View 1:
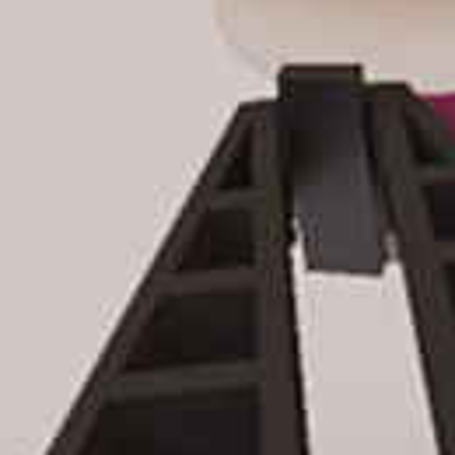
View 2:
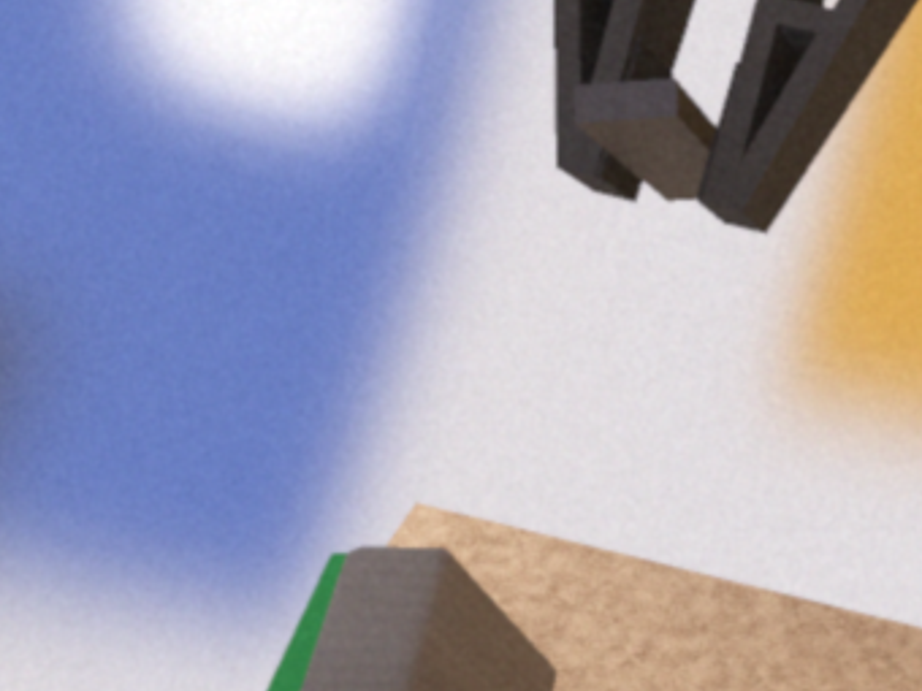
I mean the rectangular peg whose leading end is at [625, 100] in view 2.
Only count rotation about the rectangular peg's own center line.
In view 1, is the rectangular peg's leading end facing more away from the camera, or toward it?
away

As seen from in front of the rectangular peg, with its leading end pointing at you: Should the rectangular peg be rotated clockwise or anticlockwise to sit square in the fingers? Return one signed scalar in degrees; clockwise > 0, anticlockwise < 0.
18
